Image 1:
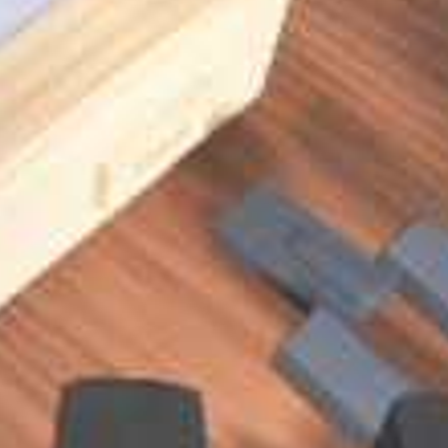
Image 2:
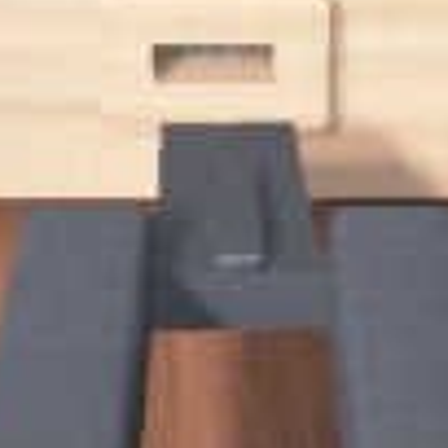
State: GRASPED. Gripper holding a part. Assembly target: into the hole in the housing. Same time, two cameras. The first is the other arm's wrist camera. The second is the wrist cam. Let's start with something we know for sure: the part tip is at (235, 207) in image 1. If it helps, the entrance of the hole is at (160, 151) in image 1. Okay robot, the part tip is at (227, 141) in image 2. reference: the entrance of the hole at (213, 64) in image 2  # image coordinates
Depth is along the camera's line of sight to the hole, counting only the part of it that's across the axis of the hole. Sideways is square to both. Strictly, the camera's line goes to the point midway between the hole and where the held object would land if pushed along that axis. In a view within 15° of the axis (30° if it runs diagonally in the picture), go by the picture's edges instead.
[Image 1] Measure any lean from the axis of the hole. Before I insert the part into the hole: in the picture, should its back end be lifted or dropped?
Dropped
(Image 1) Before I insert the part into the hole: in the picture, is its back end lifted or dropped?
Lifted
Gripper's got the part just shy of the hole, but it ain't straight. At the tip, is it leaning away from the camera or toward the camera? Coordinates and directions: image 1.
Away
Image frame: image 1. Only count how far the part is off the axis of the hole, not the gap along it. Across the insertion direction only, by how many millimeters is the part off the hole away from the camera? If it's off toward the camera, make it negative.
+0.8 mm
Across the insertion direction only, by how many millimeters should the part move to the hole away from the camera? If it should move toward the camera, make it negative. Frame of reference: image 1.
-0.8 mm
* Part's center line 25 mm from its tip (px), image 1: (360, 304)
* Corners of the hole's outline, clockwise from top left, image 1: (133, 166), (189, 121), (185, 136), (130, 181)
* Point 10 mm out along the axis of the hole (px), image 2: (211, 111)
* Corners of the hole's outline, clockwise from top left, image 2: (152, 43), (275, 43), (275, 84), (152, 84)
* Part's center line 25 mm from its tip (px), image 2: (237, 290)
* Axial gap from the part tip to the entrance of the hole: 15.6 mm
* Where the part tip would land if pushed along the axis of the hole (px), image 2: (228, 64)
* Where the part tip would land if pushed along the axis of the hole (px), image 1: (166, 146)
